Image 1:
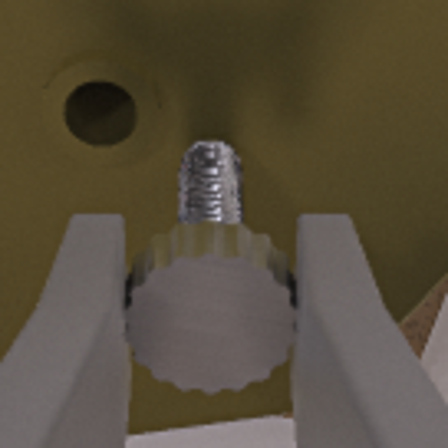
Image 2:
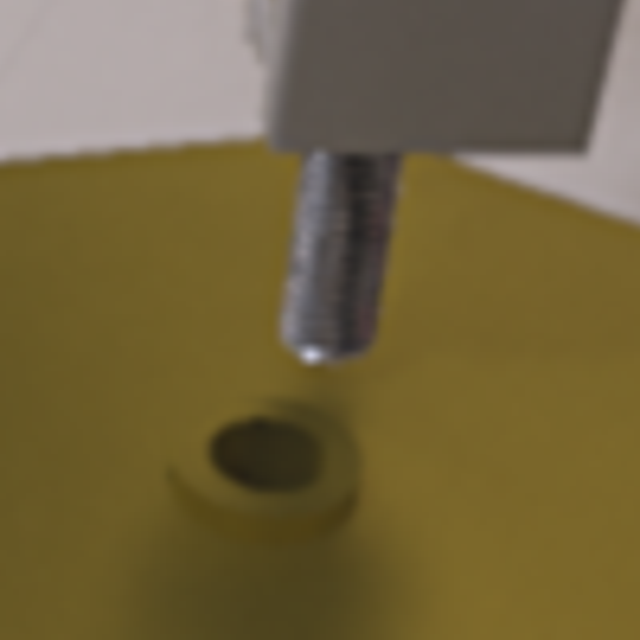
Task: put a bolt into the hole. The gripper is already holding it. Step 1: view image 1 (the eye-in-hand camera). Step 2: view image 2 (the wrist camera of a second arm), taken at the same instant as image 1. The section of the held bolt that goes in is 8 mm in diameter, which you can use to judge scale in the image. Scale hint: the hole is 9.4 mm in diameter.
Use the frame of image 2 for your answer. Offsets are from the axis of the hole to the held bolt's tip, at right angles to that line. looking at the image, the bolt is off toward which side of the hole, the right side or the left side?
the right side
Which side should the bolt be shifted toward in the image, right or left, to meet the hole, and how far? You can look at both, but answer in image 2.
Left, 3 mm
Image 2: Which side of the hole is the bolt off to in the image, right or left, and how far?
Right, 3 mm
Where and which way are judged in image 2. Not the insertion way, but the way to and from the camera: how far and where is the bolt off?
15 mm too far from the camera
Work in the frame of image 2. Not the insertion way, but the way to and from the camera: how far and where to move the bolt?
15 mm closer to the camera
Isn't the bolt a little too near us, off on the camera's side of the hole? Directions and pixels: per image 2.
No
